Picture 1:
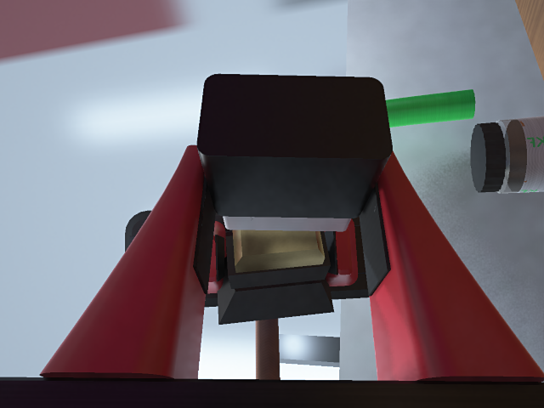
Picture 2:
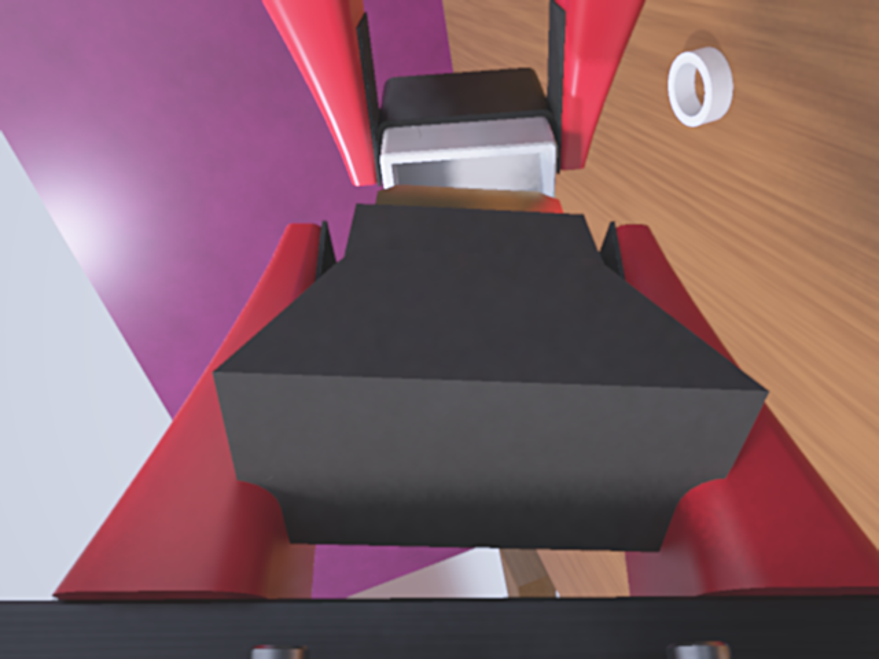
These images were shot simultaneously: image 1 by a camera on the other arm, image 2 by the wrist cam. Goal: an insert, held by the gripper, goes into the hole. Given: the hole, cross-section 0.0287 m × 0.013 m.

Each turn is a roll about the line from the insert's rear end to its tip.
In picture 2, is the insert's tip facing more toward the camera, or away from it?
away

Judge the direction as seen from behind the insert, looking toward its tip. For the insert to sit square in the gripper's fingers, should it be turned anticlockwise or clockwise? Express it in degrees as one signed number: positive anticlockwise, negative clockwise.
3
